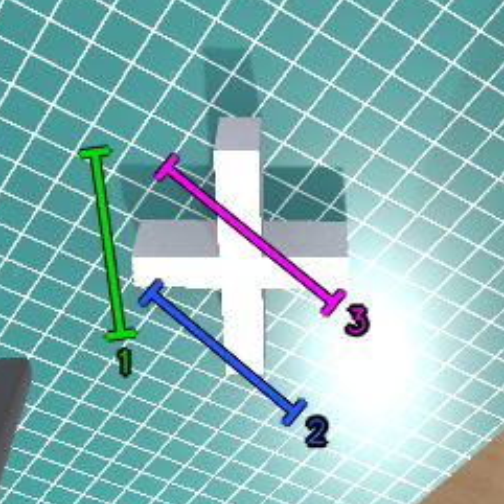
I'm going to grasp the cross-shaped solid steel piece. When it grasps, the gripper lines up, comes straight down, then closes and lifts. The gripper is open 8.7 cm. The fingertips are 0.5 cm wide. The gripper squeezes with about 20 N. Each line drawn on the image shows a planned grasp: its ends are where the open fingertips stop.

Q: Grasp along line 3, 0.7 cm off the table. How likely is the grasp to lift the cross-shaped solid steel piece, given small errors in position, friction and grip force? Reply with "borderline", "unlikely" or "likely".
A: likely
